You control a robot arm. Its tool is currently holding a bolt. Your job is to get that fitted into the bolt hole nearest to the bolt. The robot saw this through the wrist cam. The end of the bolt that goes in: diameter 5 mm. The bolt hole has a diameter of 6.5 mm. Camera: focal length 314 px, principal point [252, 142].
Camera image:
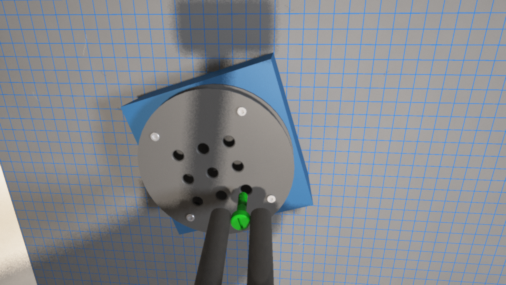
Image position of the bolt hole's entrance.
[245, 190]

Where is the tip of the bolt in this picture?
[243, 195]

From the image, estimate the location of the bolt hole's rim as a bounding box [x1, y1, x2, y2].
[240, 185, 251, 195]

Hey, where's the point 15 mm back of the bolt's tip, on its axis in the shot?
[241, 213]

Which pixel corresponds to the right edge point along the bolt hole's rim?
[251, 191]

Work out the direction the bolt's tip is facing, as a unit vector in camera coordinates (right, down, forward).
[0.03, -0.44, 0.90]

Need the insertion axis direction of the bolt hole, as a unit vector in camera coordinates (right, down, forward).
[0.09, -0.35, 0.93]

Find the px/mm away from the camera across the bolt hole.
1.5

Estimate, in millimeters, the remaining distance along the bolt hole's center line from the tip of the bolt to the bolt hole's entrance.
9 mm

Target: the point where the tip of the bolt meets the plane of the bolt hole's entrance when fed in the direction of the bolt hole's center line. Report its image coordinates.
[244, 187]

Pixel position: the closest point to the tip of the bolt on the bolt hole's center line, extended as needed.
[244, 198]

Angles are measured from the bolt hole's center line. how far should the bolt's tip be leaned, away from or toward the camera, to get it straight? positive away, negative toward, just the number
+5°

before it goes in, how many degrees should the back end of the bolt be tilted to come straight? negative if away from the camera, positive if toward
+5°

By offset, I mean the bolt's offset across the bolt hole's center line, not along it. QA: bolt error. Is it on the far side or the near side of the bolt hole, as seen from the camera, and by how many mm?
Near side, 1 mm

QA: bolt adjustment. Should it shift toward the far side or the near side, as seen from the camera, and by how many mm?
Far side, 1 mm
